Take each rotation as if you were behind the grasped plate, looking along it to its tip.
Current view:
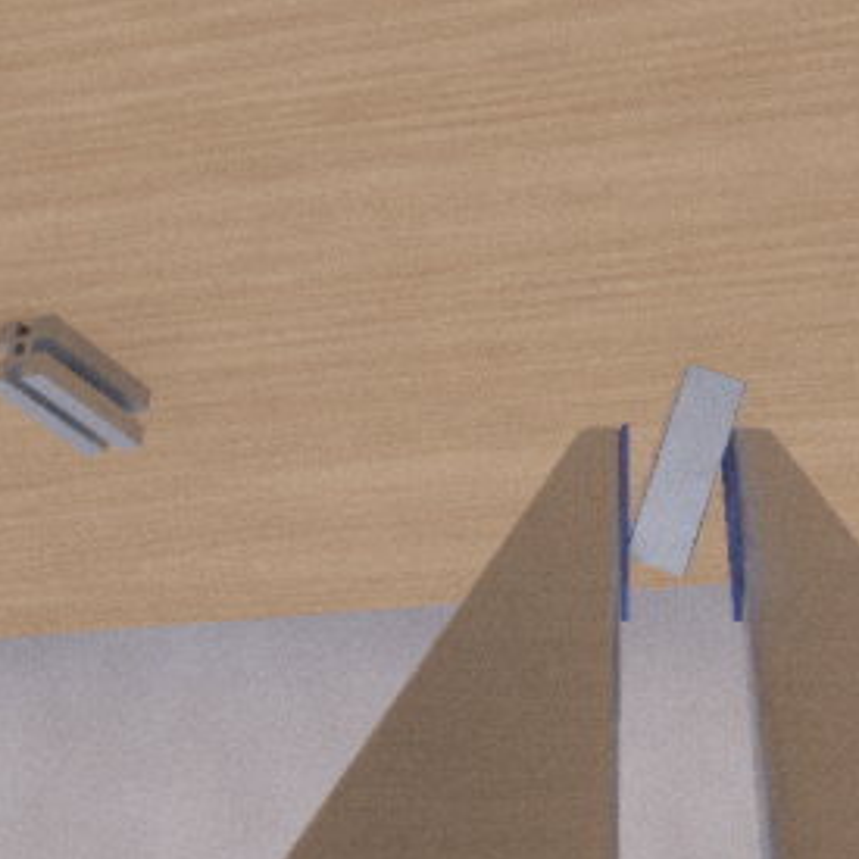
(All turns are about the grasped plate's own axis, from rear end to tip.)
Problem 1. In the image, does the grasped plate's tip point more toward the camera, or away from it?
away

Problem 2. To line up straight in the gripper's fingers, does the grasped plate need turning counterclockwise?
yes
